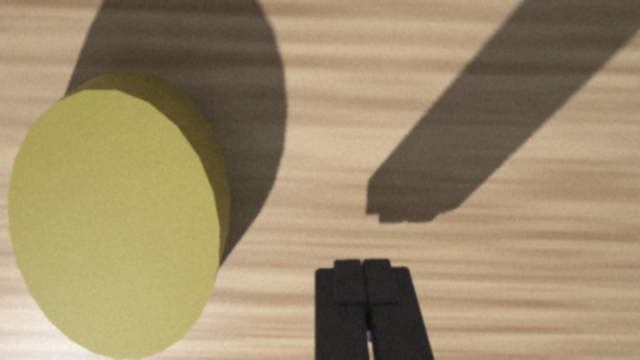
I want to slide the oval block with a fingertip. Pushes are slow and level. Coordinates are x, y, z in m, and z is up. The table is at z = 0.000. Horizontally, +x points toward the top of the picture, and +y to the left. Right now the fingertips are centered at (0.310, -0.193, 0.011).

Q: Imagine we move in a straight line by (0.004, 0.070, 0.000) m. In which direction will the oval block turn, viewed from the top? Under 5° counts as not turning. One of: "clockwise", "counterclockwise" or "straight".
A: clockwise
